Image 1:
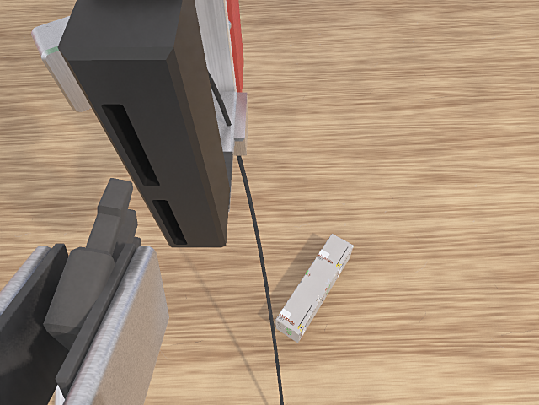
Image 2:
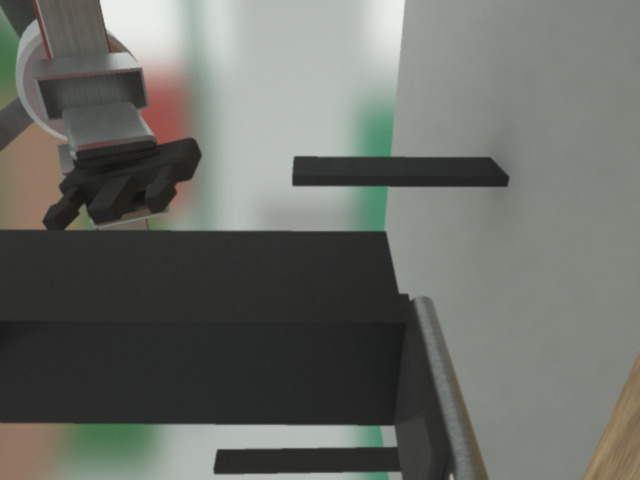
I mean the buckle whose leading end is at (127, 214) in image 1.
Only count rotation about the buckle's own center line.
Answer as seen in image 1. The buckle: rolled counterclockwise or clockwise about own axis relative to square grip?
clockwise

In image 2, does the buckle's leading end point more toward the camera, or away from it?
toward
